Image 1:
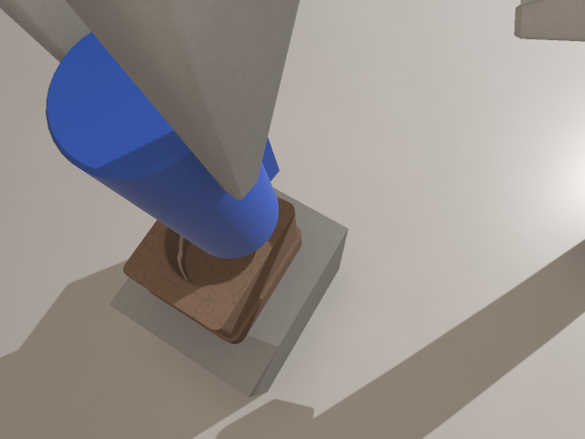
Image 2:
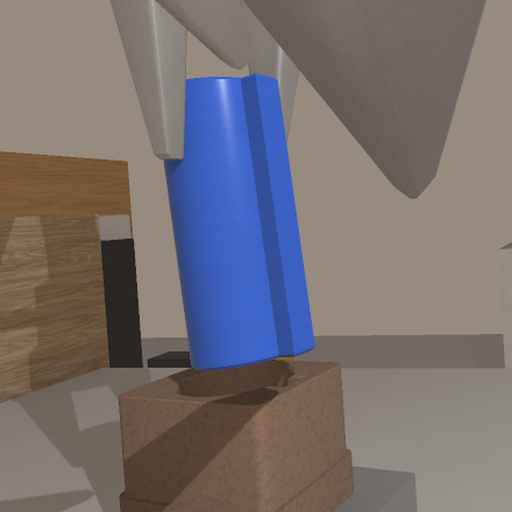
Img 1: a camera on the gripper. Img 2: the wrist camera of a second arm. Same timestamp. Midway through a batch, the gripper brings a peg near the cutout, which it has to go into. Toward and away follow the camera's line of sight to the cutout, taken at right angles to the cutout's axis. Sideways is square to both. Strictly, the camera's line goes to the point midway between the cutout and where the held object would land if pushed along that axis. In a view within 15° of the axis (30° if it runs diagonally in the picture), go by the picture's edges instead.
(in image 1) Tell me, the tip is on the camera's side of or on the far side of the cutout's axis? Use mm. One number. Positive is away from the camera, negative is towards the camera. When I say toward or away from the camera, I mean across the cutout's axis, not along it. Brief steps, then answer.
Image 1: tip at (232, 212), cutout at (210, 238)
Image 2: tip at (251, 355), cutout at (235, 378)
Let g be the gap along the axis, d the offset away from image 1's camera, and s the offset to the right in image 1
s ≈ 14.5 mm
In image 1 it looks 3.5 mm out along the axis: 0.36 g + 0.93 d - 0.09 s = 3.5
In image 2 it looks 7.3 mm out along the axis: 0.97 g + 0.09 d - 0.23 s = 7.3
Solving: g = 10.9 mm, d = 1.0 mm
Answer: 1.0
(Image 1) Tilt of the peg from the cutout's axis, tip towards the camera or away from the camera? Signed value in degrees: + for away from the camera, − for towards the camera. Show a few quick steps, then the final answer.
If it were straight, the peg would be seen about 22° from end-on
It's seen about 20° from end-on
Its top leans 22 - 20 = 2° towards the camera, so its tip points away from the camera
Answer: 2
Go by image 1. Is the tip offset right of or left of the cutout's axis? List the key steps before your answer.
Tip at (232, 212), cutout at (210, 238)
Gap along the axis ≈ 10.9 mm
Pushed straight in, it lands at (236, 220)
Its miss has a component of 31.8 px right
Scale that way ≈ 2.2 px/mm
Offset = 31.8 / 2.2 = 14.5 mm
Answer: right
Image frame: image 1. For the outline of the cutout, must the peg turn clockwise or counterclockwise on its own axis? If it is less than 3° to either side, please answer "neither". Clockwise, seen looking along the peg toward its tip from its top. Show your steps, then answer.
Across its tip, its midline runs from (199, 253) to (264, 172)
Matched to the cutout, that would run from (204, 256) to (259, 169)
So it's rolled about 7° clockwise
Answer: counterclockwise
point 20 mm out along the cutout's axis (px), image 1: (199, 224)
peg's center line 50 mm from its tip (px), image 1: (199, 172)
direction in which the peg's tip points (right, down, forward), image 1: [0.10, 0.25, 0.96]
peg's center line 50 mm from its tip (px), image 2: (233, 226)
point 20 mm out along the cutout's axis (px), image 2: (232, 328)
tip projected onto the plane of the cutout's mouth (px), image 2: (253, 384)
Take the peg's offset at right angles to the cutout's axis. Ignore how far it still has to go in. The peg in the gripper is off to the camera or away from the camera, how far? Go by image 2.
To the camera, 13.1 mm.
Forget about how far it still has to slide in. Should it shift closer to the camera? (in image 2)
No
